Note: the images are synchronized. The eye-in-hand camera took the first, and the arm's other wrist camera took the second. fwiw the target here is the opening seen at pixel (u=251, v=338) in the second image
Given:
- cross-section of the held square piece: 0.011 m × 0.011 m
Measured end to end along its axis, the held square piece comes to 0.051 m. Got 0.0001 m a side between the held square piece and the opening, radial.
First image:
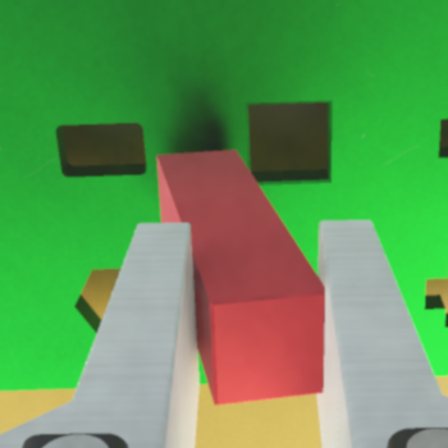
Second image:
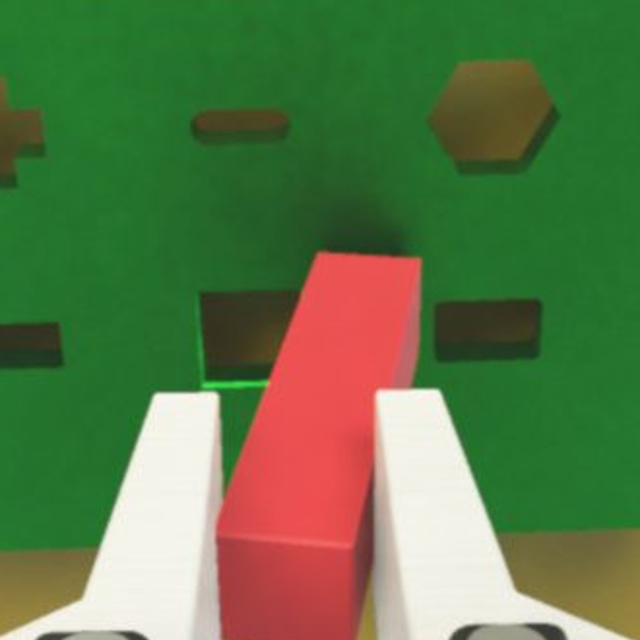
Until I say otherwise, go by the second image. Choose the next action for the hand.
Swing the held square piece's tail end 11° right and 3° toward the camera, pivoting on its tip. Shift the held square piece 13.1 mm left and 5.4 mm away from the camera. Then push it straight in.
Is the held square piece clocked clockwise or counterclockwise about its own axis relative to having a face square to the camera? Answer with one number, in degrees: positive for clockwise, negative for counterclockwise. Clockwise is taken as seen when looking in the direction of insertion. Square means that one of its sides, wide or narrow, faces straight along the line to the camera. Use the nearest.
-14
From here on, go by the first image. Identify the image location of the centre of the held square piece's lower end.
[198, 190]
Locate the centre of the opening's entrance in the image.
[289, 143]
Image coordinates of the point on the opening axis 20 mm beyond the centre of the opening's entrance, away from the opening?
[295, 195]
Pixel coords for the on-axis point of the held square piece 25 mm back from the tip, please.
[226, 253]
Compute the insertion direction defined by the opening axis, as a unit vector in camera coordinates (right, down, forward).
[-0.02, -0.50, 0.87]
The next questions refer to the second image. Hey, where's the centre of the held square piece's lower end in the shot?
[369, 300]
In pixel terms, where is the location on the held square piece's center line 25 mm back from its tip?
[333, 422]
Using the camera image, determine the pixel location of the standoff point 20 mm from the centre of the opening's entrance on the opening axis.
[247, 426]
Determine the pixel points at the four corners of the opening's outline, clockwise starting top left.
[197, 294], [300, 290], [303, 381], [204, 384]
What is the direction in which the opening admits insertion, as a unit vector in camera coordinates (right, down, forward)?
[-0.03, -0.44, 0.90]
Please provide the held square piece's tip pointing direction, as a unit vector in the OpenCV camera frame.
[0.16, -0.48, 0.86]
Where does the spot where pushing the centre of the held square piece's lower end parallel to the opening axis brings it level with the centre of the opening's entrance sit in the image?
[367, 290]
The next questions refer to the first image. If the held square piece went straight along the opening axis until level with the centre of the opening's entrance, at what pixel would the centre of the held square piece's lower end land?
[199, 183]
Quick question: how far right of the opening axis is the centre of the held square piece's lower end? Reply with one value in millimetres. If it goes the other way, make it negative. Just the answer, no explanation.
-12.7
